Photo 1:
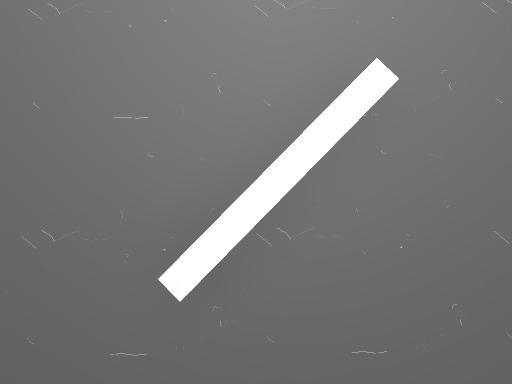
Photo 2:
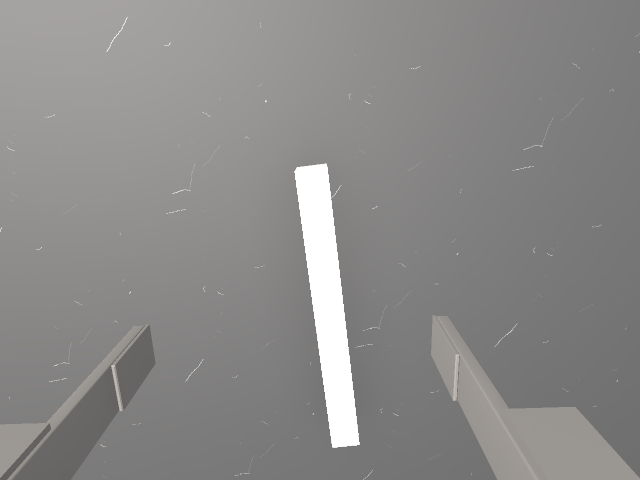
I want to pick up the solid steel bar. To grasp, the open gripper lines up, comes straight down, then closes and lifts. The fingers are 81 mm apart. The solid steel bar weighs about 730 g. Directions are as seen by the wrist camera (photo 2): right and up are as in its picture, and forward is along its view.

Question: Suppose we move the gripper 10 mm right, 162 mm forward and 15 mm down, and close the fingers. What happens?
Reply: It's held firmly, and lifts cleanly.

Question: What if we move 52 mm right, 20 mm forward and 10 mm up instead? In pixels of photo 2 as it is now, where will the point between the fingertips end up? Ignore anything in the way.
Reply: [450, 297]

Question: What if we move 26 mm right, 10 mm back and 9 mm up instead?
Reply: [384, 312]

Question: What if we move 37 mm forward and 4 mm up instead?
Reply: [298, 305]

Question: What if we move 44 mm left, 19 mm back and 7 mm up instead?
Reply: [108, 328]

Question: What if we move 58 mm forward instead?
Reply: [300, 307]

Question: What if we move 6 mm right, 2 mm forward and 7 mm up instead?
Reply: [312, 315]

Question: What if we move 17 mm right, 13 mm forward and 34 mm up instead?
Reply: [347, 223]

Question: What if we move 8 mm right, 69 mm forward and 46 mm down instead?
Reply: [320, 406]
